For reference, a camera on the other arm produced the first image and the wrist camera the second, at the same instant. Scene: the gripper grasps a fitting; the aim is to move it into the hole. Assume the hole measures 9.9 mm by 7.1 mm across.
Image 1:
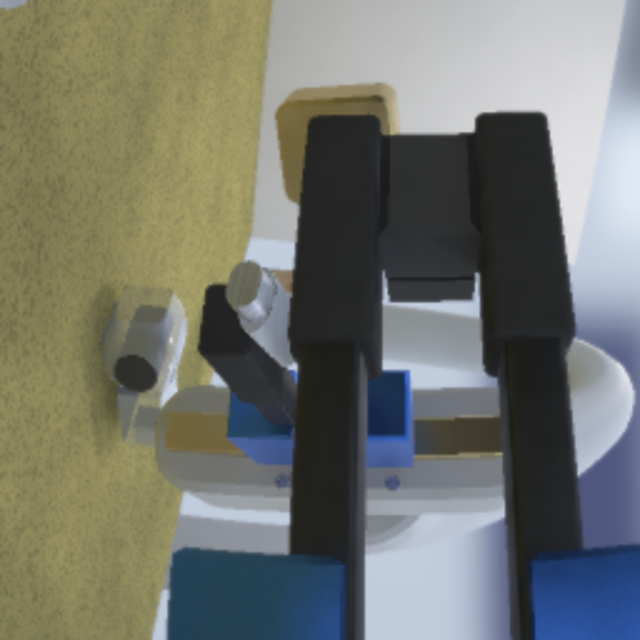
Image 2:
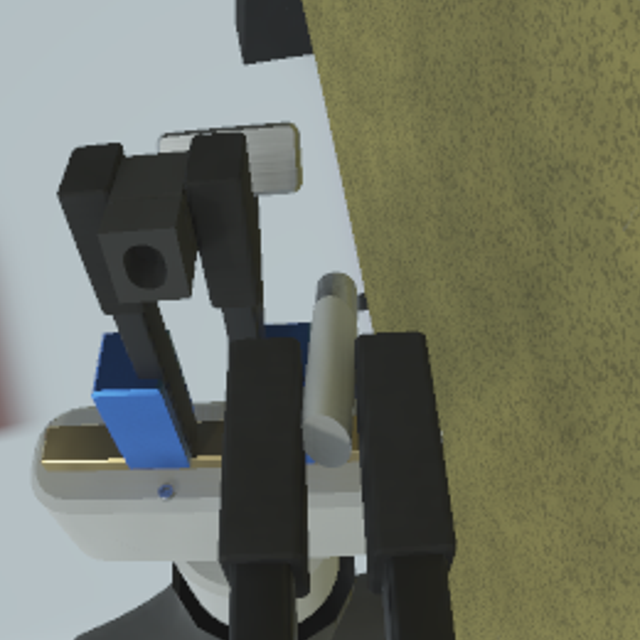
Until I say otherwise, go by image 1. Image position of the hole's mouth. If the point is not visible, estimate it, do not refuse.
[430, 256]
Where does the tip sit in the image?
[243, 283]
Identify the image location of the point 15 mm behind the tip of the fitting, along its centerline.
[270, 314]
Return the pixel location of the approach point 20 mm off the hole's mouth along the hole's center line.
[431, 302]
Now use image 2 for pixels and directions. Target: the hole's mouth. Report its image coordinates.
[145, 267]
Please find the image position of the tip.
[337, 292]
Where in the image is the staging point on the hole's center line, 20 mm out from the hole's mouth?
[126, 359]
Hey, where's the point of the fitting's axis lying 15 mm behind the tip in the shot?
[332, 364]
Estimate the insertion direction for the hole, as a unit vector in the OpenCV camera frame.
[-0.05, -0.77, 0.64]
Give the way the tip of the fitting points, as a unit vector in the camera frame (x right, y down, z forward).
[0.05, -0.77, 0.64]
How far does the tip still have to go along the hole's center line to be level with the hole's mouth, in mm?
6.3 mm
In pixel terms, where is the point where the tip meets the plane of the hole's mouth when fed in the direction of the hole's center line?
[336, 265]
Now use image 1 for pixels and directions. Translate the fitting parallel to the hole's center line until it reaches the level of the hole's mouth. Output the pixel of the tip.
[234, 268]
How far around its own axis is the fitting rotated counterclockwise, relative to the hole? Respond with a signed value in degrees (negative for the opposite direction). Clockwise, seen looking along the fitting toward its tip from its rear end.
8
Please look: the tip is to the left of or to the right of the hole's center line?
Left
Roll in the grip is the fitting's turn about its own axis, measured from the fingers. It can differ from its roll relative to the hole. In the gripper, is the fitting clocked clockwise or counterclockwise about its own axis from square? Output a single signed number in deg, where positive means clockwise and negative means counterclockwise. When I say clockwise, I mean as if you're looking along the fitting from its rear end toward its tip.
-8
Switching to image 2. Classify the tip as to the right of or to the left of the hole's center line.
Right
